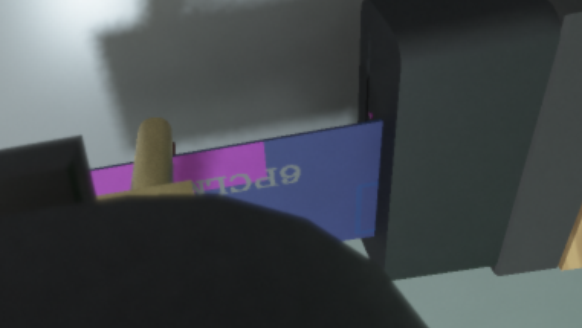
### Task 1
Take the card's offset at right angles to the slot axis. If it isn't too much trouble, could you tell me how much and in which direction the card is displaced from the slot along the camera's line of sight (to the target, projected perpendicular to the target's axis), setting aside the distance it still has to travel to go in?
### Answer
8 mm away from the camera
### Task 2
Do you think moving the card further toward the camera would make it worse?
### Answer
No
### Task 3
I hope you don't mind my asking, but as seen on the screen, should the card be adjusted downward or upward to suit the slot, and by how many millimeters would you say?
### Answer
Upward, 22 mm
